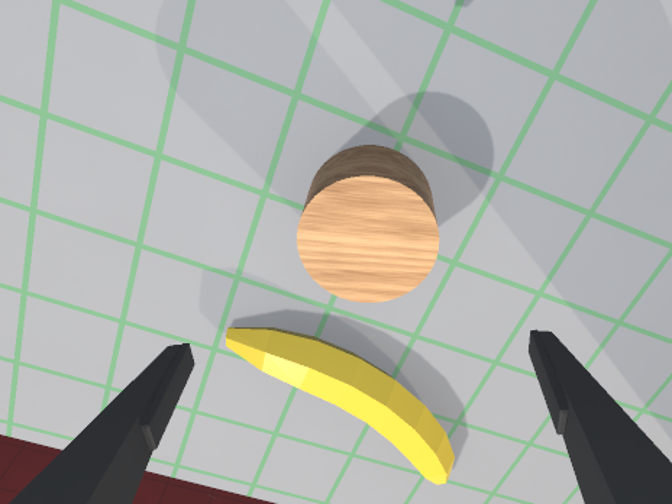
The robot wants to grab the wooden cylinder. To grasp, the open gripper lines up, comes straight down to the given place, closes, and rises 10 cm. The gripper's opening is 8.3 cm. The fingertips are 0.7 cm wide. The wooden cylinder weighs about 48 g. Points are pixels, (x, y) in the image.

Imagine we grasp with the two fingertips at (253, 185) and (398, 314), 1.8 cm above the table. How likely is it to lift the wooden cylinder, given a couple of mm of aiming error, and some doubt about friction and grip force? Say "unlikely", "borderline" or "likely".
unlikely
